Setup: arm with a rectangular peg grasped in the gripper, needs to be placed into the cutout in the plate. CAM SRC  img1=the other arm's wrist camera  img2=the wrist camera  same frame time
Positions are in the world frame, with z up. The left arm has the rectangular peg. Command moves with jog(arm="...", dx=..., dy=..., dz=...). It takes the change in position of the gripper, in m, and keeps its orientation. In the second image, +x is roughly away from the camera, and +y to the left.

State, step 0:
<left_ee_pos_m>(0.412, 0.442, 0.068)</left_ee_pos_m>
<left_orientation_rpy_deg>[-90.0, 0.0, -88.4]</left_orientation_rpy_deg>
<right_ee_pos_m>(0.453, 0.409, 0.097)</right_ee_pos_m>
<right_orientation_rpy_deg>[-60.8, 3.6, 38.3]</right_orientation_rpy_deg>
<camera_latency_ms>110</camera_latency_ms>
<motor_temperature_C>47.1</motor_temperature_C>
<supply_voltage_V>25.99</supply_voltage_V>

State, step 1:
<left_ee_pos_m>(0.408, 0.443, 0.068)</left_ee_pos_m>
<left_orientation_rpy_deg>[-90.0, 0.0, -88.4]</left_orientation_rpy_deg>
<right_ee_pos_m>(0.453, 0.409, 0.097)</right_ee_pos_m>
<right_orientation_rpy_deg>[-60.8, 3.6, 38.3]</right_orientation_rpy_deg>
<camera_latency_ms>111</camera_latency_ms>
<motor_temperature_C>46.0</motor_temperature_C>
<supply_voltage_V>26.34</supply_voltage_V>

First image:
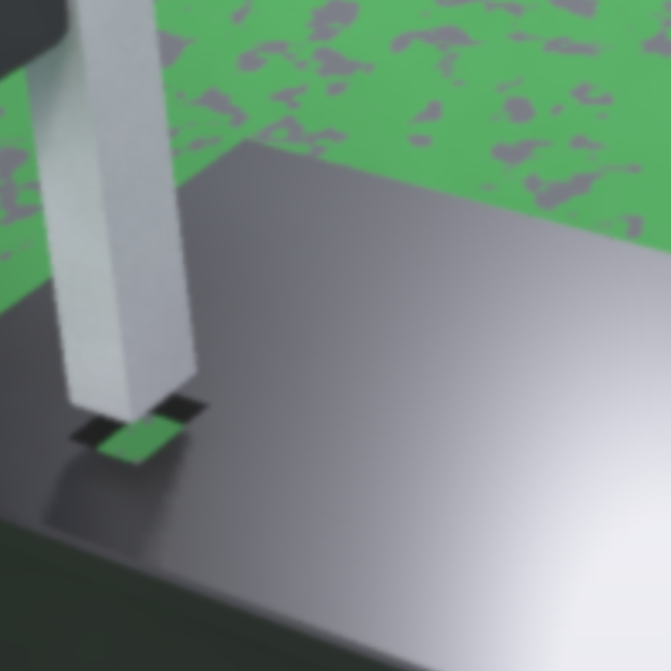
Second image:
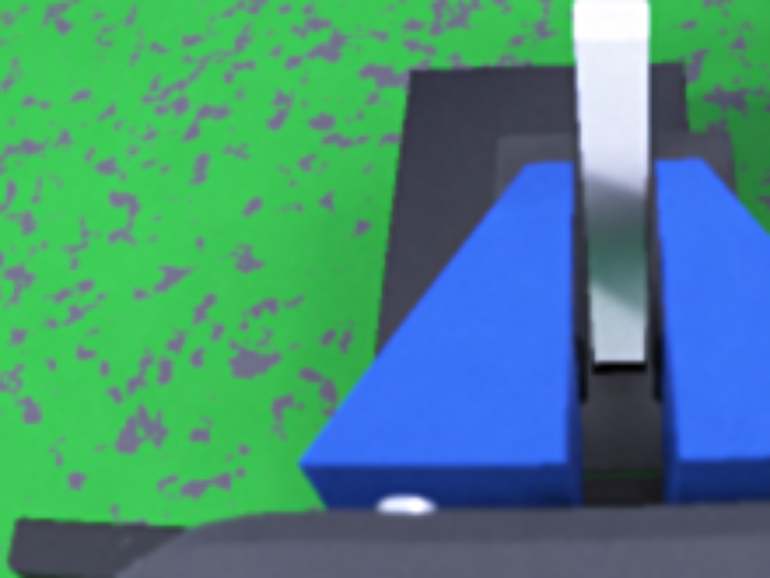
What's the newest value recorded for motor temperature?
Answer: 46.0 C

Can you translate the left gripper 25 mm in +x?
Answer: jog(arm="left", dx=0.025, dy=0.000, dz=0.000)

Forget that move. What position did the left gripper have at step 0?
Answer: (0.412, 0.442, 0.068)
